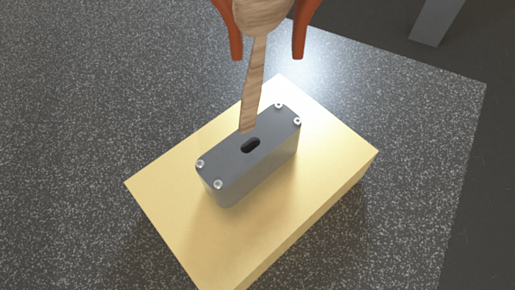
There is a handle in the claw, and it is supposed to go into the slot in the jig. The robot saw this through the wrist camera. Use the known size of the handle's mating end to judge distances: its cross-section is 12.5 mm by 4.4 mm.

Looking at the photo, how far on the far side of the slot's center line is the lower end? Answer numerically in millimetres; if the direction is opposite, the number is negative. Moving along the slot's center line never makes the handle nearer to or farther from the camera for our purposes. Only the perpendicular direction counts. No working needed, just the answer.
0.8

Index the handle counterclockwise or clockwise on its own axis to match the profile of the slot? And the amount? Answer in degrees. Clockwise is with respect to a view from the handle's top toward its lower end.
counterclockwise, 15°

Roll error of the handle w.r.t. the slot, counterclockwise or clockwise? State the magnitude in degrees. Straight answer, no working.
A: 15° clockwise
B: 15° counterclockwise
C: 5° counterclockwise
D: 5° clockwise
A

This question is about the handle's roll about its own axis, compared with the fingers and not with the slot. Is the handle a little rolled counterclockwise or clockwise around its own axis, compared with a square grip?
counterclockwise

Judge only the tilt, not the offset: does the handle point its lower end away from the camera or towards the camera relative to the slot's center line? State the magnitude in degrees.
away, 8°

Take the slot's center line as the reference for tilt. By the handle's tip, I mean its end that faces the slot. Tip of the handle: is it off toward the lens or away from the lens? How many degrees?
Away from the lens, 8°

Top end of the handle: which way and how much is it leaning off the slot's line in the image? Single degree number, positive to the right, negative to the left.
7°

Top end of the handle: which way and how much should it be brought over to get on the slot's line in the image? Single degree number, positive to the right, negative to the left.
-7°
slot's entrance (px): x=250, y=145
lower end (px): x=246, y=130
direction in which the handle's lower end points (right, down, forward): [-0.10, 0.40, 0.91]
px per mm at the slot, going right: 1.3
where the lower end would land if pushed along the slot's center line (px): x=247, y=144
